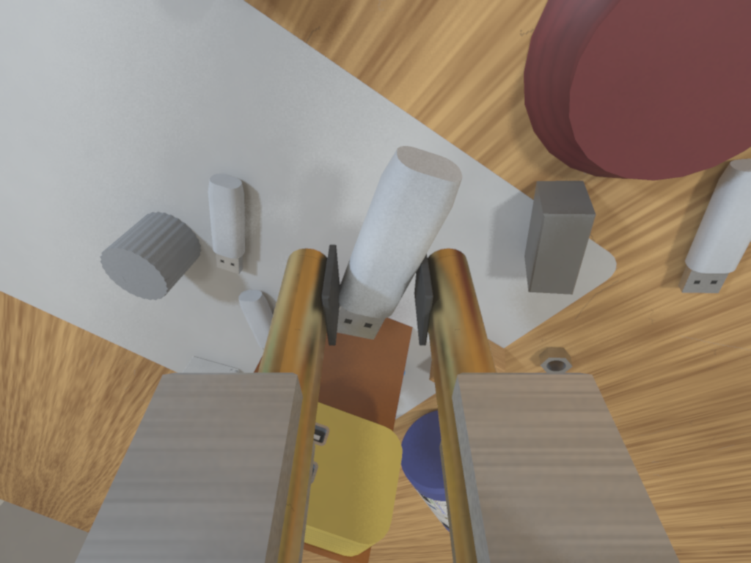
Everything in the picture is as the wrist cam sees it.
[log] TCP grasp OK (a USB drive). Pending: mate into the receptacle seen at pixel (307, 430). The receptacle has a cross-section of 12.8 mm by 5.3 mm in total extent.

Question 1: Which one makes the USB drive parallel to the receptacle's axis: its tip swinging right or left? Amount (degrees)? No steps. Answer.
0 degrees

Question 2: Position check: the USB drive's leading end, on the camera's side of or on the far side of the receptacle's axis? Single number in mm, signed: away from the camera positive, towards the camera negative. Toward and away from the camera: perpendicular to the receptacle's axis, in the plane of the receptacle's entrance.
7.9

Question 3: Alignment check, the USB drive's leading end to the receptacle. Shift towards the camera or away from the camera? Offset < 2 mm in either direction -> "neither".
towards

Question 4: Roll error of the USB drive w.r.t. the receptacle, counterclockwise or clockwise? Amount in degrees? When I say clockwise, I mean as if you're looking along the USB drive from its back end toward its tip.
counterclockwise, 12 degrees

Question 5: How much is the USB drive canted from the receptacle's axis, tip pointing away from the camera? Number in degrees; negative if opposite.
0

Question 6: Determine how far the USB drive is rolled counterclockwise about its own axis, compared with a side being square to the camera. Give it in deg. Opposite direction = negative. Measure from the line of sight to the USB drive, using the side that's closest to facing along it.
17
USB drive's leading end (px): (352, 329)
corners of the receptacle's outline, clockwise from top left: (292, 416), (327, 429), (322, 443), (286, 431)
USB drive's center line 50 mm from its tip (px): (427, 169)
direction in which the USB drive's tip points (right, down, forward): [-0.31, 0.66, 0.68]
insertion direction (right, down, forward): [-0.31, 0.66, 0.69]
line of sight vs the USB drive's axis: 39 degrees
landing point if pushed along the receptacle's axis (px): (315, 409)
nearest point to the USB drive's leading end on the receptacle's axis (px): (343, 352)
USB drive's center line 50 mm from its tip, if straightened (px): (426, 169)
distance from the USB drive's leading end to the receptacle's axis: 7.9 mm
